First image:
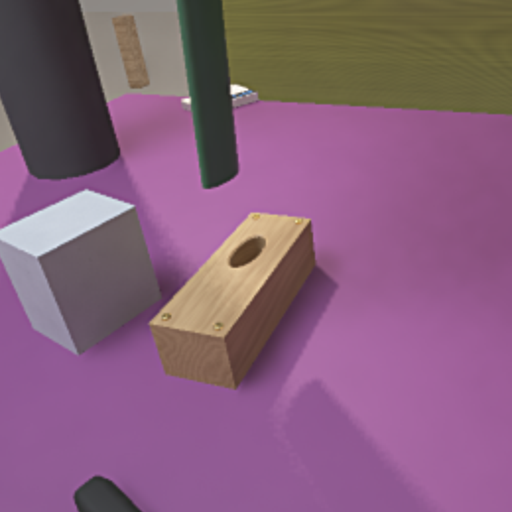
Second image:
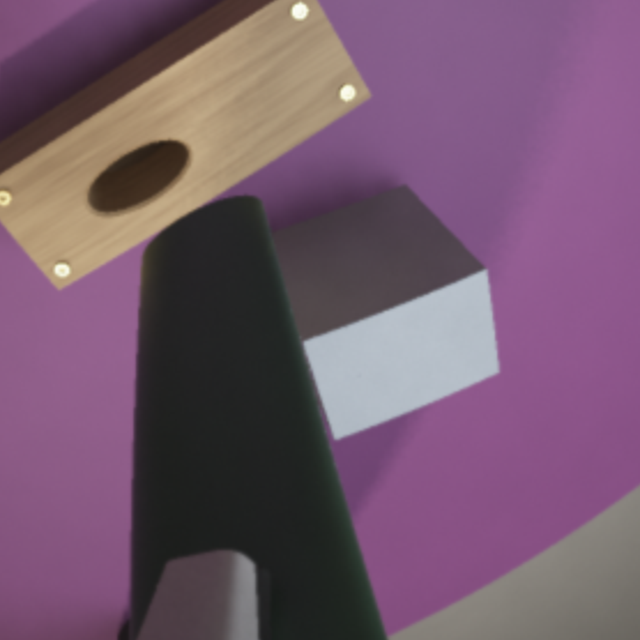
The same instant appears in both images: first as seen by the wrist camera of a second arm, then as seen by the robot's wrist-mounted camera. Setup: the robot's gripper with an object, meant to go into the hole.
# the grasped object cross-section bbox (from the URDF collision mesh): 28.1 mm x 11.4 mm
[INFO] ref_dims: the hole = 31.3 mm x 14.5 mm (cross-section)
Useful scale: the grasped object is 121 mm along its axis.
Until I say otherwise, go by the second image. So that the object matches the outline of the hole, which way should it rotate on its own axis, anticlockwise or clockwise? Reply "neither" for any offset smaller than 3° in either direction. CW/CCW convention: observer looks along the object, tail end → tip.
neither

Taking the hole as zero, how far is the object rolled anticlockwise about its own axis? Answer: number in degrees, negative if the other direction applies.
-0.5

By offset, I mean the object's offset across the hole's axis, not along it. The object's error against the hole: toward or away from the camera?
Toward

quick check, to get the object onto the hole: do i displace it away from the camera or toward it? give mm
away from the camera, 7.4 mm

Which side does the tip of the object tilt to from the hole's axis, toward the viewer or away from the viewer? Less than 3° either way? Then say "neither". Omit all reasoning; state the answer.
neither
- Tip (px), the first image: (221, 177)
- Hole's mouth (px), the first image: (247, 250)
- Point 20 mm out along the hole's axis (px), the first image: (242, 217)
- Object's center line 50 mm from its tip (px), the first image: (207, 66)
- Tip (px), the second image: (201, 234)
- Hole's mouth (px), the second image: (137, 178)
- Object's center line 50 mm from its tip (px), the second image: (218, 404)
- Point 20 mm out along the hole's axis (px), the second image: (141, 211)
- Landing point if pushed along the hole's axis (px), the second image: (178, 146)
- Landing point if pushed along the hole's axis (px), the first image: (238, 265)

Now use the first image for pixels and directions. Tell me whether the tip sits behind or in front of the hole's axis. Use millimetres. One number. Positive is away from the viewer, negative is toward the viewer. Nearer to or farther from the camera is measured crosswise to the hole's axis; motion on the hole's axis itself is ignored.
-12.8
